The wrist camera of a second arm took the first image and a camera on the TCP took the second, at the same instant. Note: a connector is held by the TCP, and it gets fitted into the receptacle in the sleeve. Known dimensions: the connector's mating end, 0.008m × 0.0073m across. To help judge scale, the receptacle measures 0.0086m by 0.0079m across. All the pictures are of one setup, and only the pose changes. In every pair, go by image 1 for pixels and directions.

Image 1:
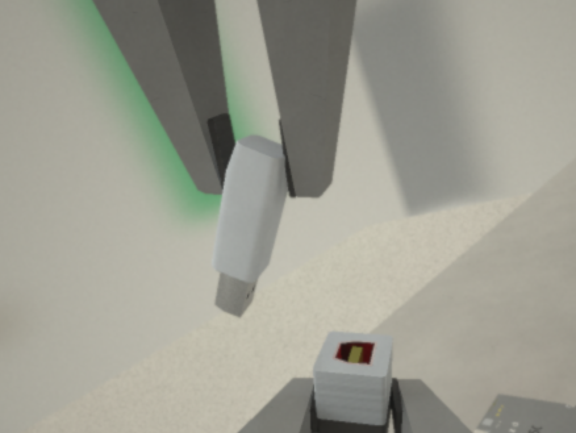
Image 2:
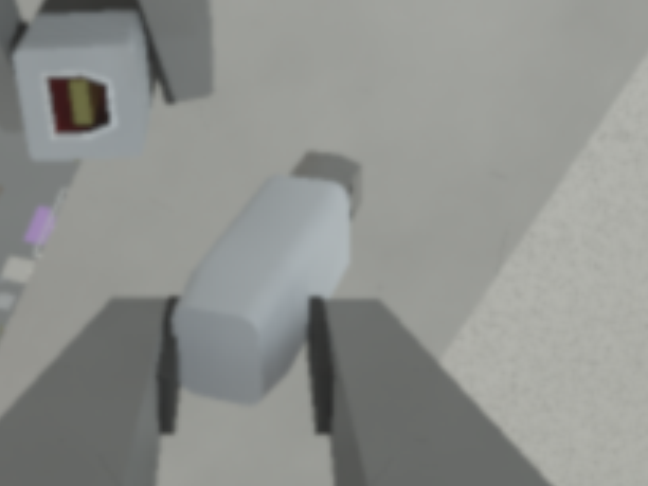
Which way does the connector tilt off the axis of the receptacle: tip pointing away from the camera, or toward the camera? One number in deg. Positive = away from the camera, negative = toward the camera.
11

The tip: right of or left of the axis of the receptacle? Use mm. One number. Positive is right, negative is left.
-27

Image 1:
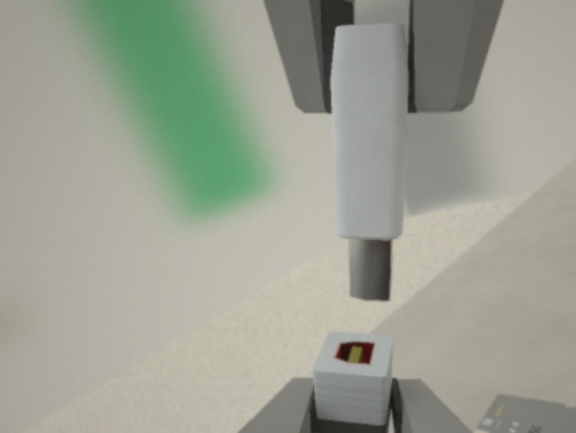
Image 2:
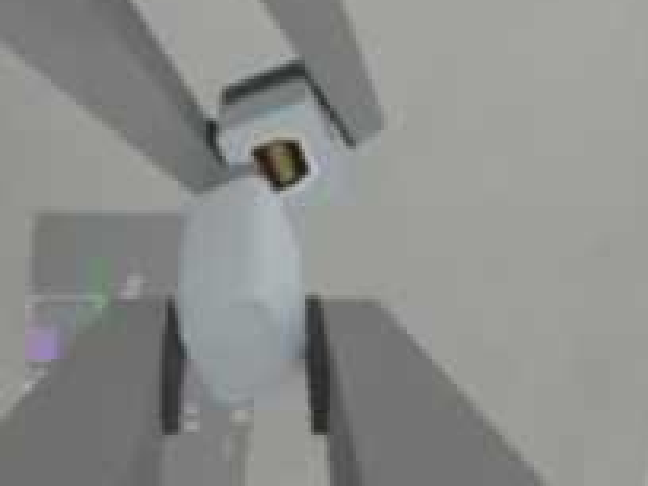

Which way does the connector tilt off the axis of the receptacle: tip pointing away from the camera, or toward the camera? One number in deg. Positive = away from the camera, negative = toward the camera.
0

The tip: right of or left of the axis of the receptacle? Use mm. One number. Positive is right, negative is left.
3

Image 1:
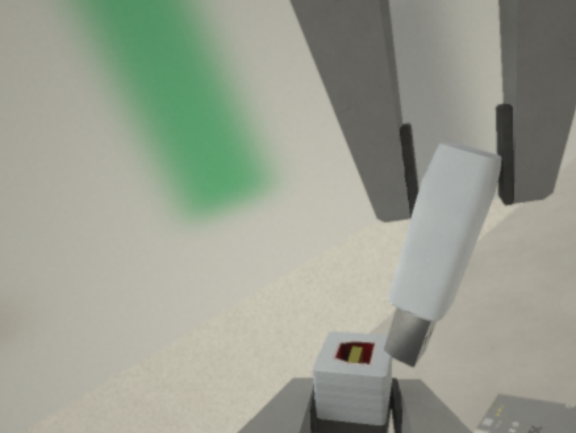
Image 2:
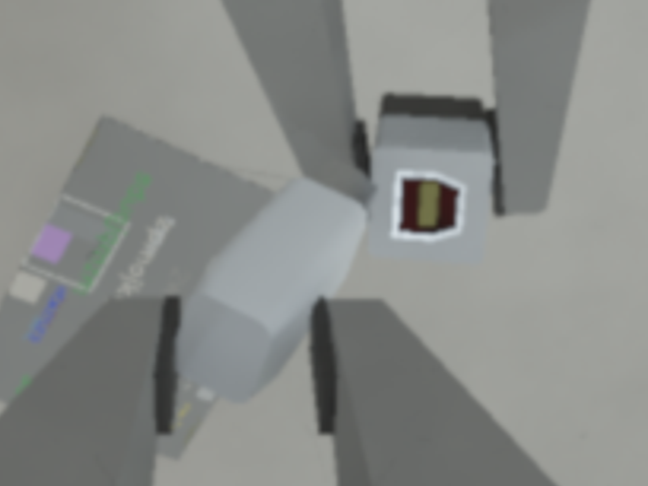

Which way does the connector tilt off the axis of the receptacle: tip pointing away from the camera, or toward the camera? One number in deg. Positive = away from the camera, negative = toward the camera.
1

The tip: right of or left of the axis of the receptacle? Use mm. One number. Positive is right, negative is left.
10

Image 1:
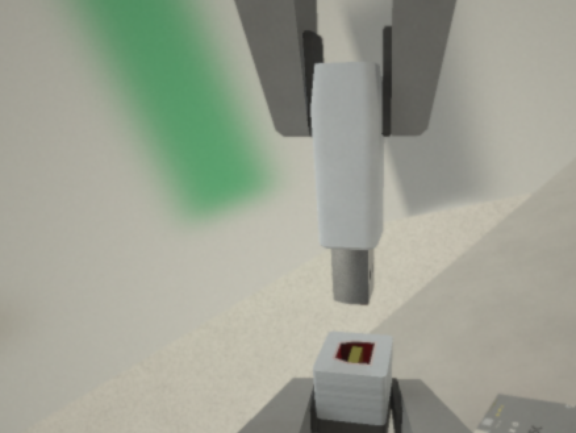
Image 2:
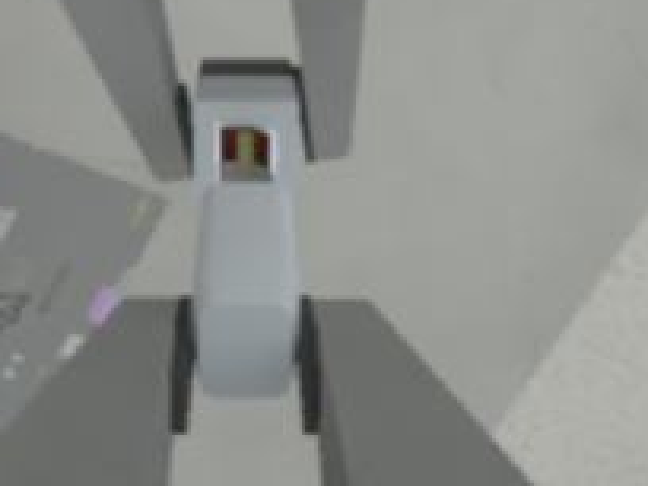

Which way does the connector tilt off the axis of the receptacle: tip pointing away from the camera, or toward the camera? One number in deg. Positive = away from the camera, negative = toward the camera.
0

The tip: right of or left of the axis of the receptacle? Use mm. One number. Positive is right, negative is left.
0

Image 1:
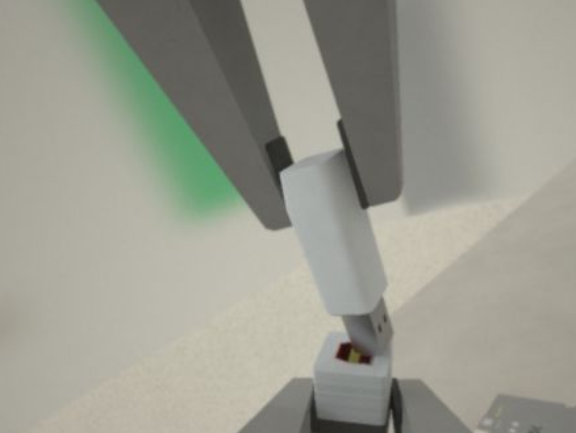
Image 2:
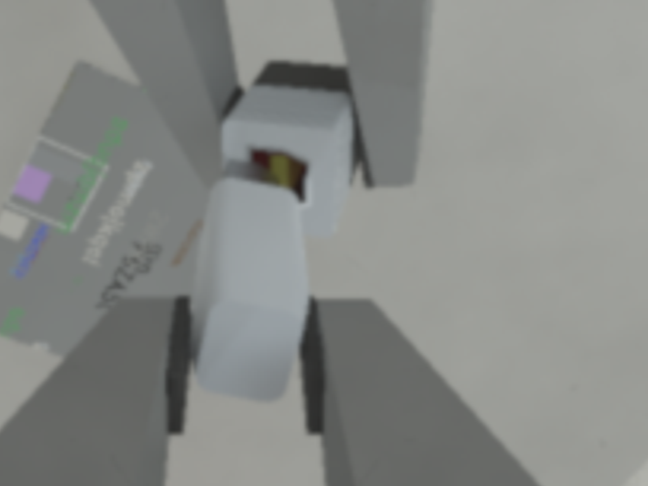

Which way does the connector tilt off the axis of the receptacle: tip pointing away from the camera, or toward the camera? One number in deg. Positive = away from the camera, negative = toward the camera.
3

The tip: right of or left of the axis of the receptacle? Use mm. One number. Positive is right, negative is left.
4

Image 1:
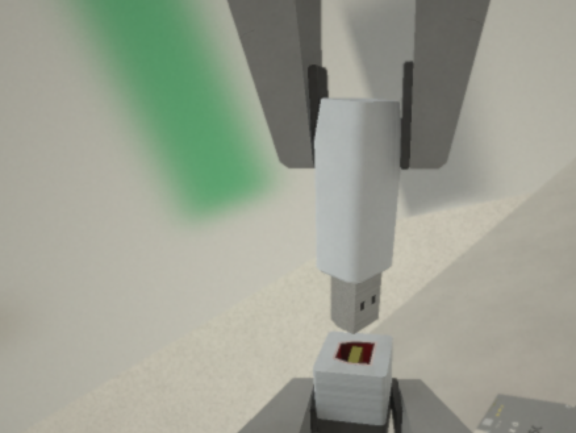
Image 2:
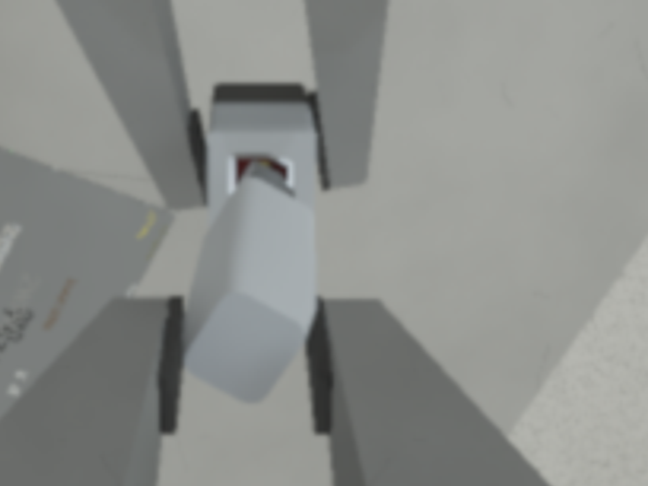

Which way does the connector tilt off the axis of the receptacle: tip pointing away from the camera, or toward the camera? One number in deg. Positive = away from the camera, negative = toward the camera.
2

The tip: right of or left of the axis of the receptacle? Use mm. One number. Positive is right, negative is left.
0
